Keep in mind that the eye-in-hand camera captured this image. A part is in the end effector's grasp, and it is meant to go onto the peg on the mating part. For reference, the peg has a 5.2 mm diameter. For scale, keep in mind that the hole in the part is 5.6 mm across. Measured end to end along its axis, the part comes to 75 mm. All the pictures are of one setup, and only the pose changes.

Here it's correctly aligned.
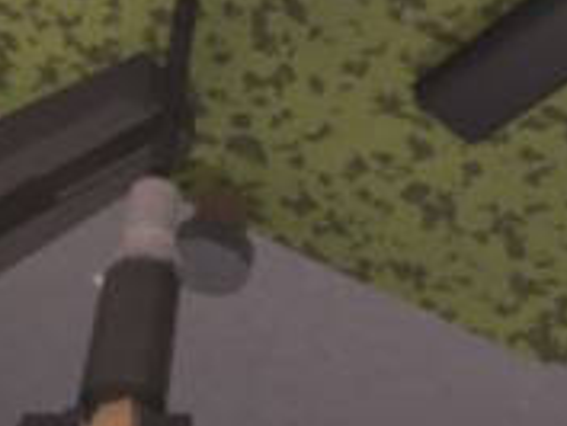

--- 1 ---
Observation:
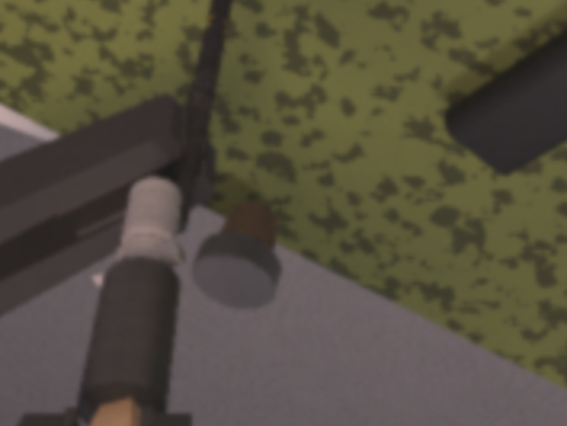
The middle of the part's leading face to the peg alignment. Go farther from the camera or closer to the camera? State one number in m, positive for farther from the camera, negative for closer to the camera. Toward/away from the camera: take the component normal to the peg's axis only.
0.0087
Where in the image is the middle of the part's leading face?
(155, 196)
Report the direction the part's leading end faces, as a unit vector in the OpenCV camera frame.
[0.00, -0.56, 0.83]
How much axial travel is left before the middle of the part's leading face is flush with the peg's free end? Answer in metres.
0.0013 m

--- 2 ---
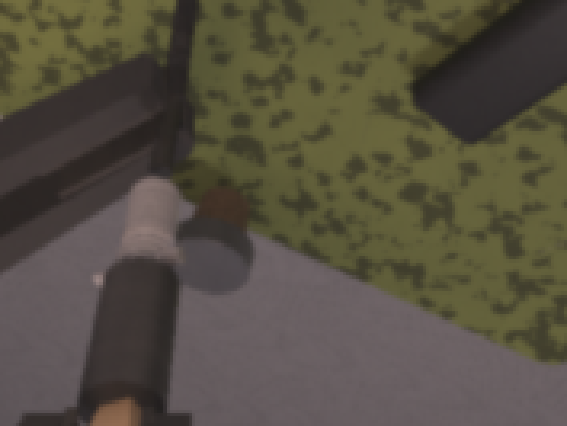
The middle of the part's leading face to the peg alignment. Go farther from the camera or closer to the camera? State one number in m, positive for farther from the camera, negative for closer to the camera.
0.0021
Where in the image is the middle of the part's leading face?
(155, 196)
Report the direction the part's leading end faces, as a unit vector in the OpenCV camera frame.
[0.00, -0.56, 0.83]
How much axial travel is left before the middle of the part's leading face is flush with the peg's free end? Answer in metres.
0.0092 m

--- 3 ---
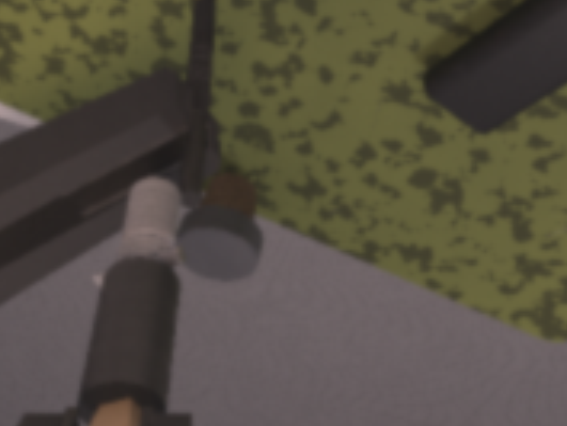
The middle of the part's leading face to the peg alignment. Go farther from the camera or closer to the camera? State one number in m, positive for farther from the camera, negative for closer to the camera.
0.0029
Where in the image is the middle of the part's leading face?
(155, 196)
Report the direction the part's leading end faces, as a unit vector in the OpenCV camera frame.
[0.00, -0.56, 0.83]
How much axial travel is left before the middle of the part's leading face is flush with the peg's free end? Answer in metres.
0.0026 m

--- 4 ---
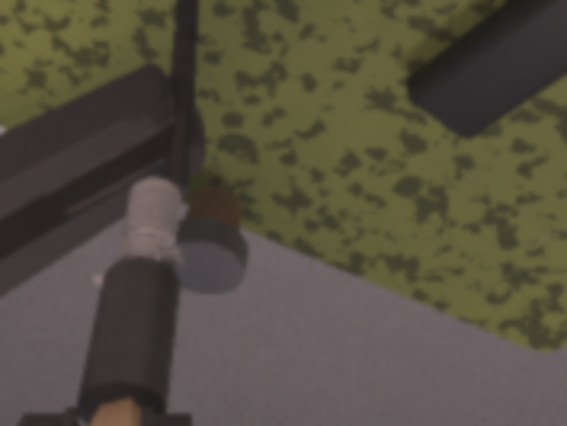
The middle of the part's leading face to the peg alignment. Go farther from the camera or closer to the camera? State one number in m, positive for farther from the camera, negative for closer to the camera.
0.0009
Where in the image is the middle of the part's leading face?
(155, 196)
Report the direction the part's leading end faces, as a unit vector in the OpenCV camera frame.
[0.00, -0.56, 0.83]
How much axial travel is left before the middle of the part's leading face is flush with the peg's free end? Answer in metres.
0.0026 m

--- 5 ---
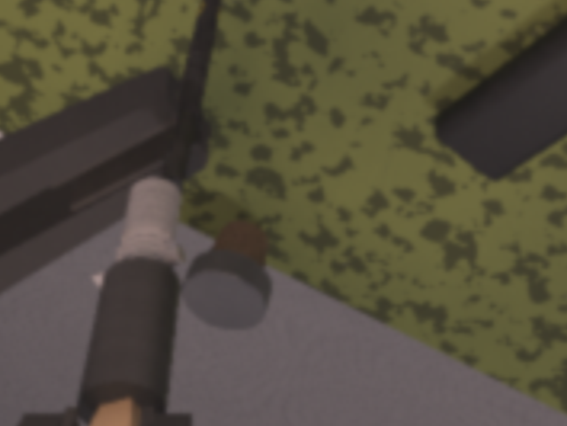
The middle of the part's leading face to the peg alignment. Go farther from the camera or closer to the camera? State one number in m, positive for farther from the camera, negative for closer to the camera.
0.0013
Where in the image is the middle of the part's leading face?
(155, 196)
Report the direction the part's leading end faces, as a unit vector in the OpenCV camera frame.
[0.00, -0.56, 0.83]
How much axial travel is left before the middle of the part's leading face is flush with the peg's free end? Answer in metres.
0.0061 m

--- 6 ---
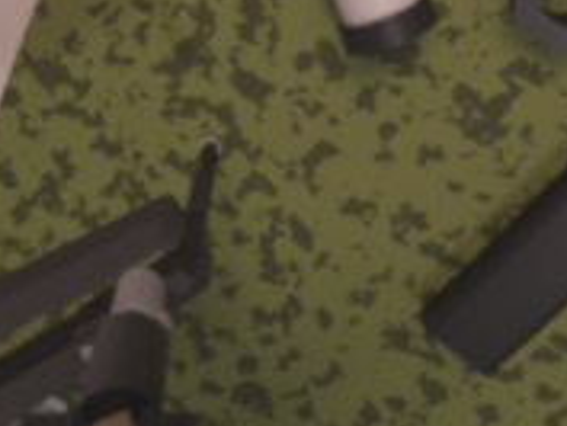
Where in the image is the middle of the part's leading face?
(141, 290)
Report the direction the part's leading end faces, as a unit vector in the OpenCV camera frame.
[-0.07, -0.19, 0.98]
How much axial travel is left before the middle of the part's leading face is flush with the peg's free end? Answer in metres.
0.0048 m

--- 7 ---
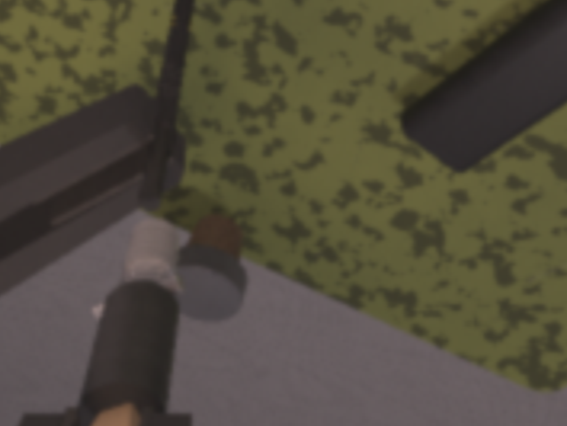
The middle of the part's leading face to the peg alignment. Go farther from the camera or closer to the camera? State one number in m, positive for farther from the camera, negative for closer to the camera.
0.0006
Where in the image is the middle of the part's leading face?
(155, 238)
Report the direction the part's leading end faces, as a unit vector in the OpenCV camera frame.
[-0.01, -0.39, 0.92]
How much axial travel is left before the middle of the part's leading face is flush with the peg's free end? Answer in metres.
0.0116 m
